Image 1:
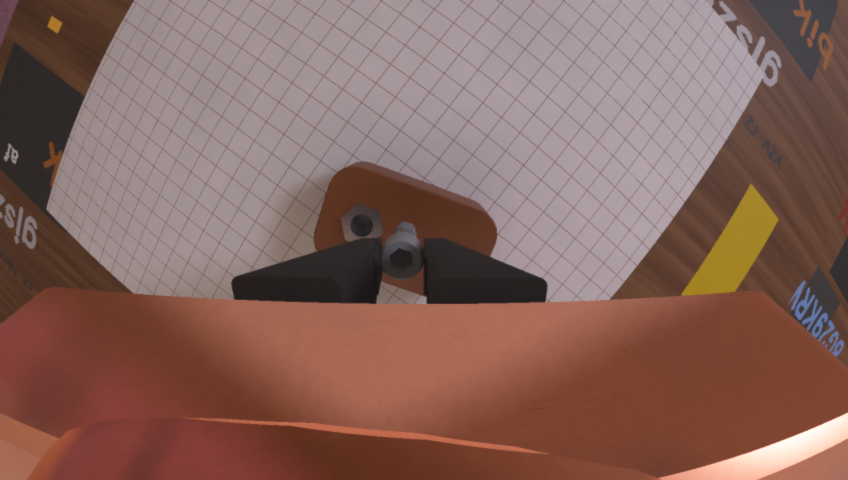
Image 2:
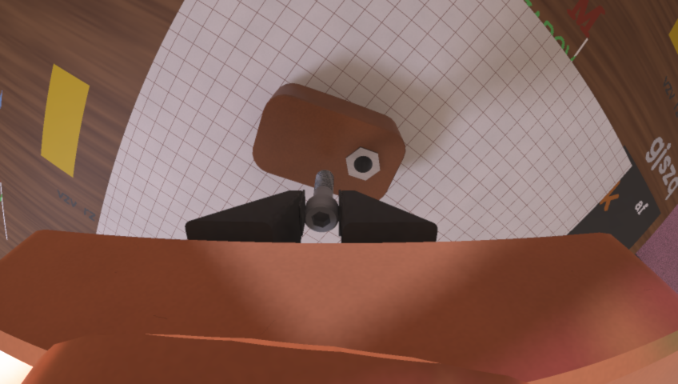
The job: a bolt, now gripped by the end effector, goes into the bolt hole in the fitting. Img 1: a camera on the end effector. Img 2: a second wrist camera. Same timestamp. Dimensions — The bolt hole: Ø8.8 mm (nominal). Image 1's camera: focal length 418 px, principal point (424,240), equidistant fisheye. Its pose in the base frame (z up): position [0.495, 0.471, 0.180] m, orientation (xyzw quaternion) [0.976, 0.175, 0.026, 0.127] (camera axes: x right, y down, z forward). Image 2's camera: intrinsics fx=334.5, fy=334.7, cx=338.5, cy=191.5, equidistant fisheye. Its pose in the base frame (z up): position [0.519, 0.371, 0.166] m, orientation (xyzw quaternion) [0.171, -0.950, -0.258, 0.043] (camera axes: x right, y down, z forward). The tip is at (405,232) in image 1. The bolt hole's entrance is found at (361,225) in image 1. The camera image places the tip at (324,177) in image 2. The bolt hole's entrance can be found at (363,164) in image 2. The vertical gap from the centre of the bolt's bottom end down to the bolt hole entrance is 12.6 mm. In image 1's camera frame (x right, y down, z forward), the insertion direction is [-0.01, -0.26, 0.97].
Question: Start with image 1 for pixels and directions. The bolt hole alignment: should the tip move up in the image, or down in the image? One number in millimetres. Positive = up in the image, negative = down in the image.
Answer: 0
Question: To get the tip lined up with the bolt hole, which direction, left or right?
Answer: Left
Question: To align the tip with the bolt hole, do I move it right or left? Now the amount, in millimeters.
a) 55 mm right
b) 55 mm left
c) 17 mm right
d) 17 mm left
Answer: d
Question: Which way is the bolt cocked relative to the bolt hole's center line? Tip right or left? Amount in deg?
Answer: 0.0°
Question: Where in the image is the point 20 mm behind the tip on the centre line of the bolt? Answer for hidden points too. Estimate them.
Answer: (403,248)
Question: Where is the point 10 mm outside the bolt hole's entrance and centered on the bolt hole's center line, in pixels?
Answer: (357,232)
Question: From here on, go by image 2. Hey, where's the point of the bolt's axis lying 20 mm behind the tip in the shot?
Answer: (322,202)
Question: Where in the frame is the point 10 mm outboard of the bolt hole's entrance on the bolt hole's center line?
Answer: (364,174)
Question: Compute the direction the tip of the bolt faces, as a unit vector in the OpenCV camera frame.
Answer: [0.01, -0.50, 0.86]
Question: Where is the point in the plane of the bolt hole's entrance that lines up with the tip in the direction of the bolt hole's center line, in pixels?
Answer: (326,164)
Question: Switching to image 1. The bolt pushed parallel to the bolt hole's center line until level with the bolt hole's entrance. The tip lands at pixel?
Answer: (406,224)
